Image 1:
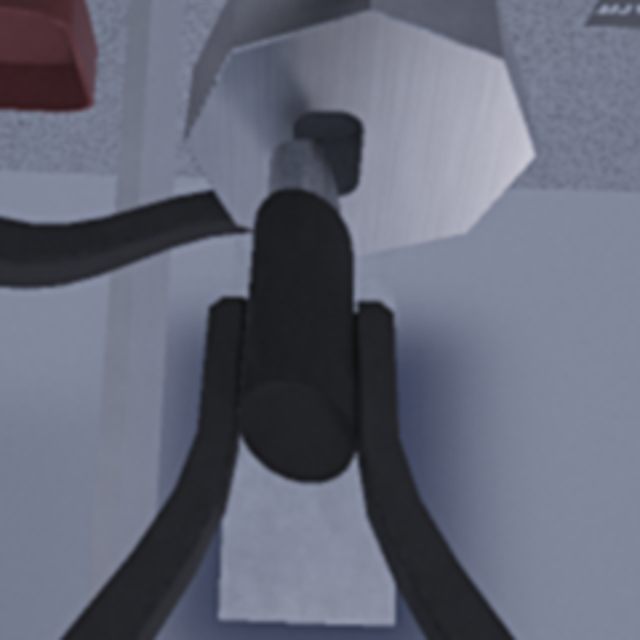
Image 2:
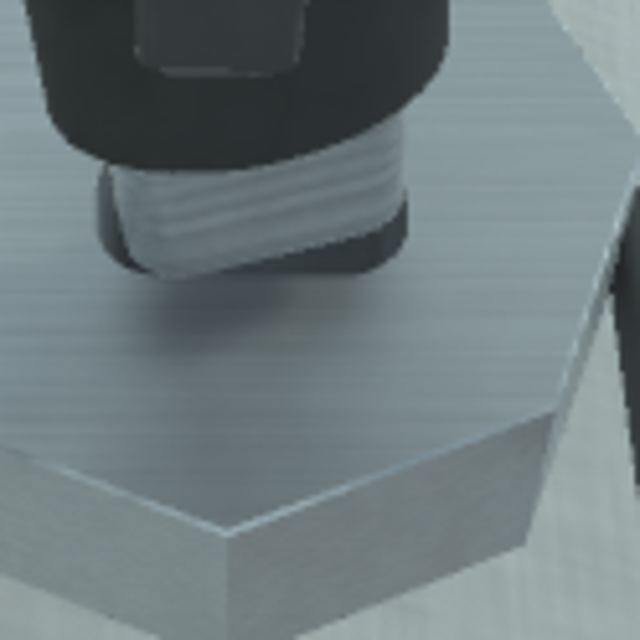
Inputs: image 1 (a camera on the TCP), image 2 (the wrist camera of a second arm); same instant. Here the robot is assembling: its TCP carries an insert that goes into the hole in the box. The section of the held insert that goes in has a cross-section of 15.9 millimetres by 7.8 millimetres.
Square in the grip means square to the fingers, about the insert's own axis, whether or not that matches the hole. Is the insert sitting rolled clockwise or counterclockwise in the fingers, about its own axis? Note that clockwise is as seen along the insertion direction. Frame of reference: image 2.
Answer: Counterclockwise
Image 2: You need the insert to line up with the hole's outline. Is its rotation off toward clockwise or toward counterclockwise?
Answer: It's off toward counterclockwise.
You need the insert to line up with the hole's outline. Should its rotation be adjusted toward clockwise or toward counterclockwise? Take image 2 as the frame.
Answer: It should be adjusted toward clockwise.
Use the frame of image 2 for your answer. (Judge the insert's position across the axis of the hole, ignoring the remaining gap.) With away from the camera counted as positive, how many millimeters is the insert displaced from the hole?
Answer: -3 mm
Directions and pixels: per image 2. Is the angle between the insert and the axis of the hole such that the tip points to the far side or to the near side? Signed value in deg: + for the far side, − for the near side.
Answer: 0
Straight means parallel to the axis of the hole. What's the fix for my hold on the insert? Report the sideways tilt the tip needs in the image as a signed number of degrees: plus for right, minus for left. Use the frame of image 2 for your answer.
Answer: -4°
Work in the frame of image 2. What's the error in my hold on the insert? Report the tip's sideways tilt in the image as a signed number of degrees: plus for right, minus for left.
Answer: 4°
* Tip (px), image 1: (306, 179)
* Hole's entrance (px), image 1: (327, 155)
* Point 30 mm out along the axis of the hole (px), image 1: (325, 333)
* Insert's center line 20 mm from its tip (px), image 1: (302, 290)
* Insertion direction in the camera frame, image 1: [0.05, -0.73, 0.68]
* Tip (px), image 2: (261, 201)
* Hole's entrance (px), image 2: (251, 203)
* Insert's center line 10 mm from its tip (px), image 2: (251, 90)
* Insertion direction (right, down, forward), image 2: [0.00, 0.68, 0.73]
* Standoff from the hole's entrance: 4 mm
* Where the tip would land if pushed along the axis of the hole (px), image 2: (260, 244)
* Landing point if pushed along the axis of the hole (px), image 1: (307, 157)
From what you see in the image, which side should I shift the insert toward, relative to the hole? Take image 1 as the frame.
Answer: The right
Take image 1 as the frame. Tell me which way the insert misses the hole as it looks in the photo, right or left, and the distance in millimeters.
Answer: Left, 3 millimeters
